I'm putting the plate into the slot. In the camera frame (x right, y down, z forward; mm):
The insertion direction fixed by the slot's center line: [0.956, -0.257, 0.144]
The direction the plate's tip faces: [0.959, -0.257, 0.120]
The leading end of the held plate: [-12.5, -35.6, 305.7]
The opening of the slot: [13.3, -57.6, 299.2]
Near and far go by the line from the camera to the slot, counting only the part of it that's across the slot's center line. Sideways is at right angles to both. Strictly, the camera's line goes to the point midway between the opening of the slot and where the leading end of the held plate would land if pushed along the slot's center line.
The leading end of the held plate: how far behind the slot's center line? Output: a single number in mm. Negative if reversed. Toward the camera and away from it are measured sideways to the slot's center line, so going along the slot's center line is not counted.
8.6
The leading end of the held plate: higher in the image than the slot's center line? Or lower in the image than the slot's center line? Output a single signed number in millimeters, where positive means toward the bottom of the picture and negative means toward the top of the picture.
16.0
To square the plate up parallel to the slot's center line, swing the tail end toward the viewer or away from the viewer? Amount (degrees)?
1° toward
